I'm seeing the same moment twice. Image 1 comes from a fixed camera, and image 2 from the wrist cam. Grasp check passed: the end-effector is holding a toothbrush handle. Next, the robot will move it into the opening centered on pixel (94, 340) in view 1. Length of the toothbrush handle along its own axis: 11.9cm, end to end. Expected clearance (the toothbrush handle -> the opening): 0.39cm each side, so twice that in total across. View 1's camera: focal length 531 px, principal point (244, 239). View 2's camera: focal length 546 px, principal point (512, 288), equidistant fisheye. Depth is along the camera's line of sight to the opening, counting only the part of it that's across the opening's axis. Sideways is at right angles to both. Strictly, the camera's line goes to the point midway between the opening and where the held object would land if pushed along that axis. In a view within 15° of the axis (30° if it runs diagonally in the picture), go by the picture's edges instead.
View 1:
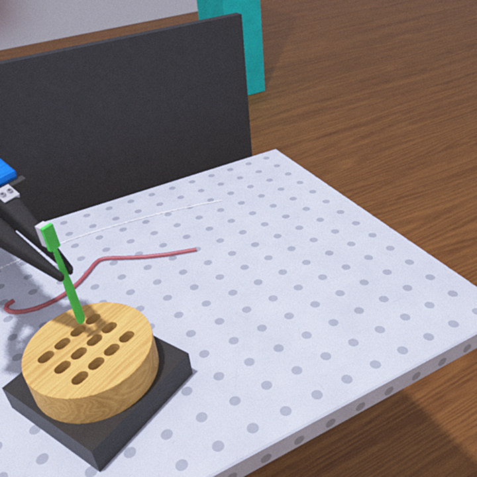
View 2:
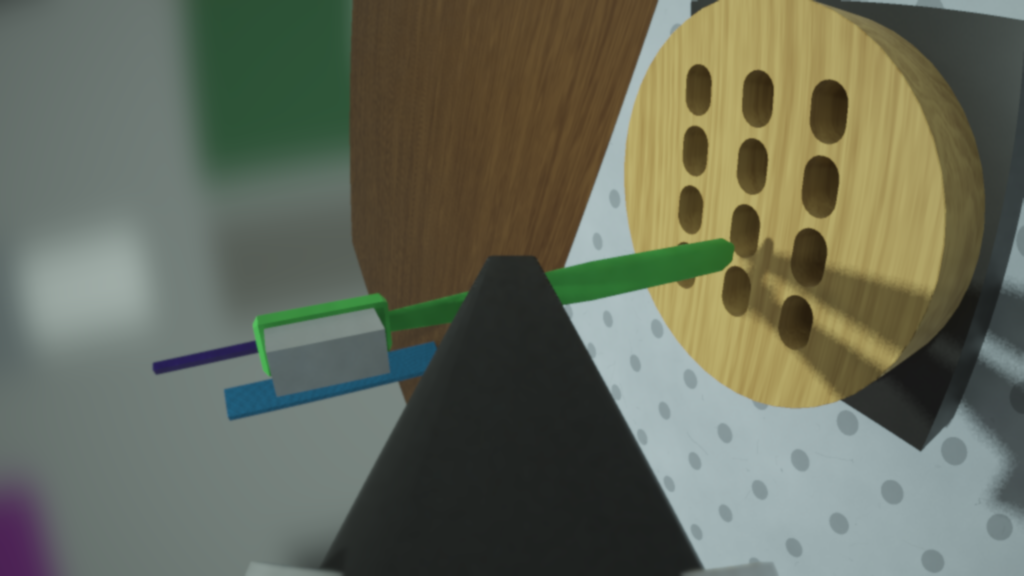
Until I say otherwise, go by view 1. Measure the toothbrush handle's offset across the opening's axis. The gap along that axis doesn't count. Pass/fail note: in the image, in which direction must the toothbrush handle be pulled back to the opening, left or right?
Right
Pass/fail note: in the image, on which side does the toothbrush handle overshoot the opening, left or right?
Left
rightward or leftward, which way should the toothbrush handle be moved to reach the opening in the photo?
rightward
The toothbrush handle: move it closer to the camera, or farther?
Closer
